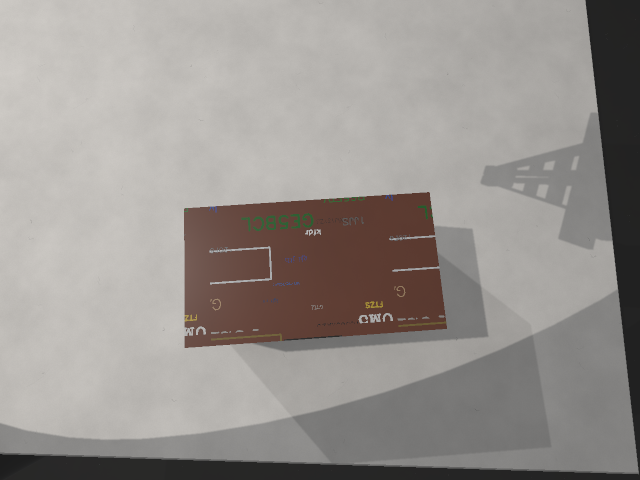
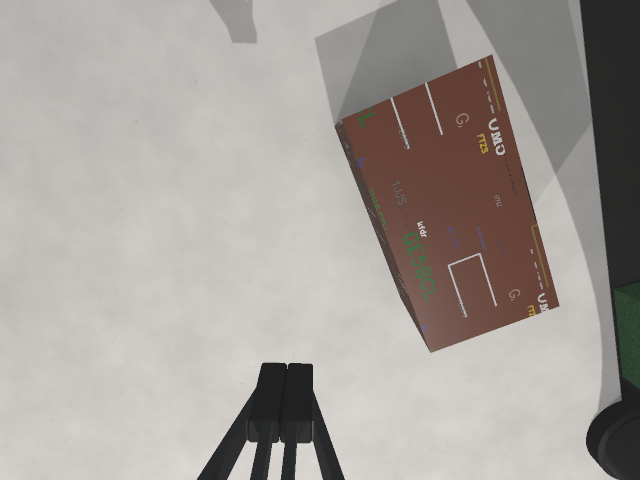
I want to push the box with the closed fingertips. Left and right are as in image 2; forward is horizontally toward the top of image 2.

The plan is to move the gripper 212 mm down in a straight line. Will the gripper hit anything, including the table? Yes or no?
No
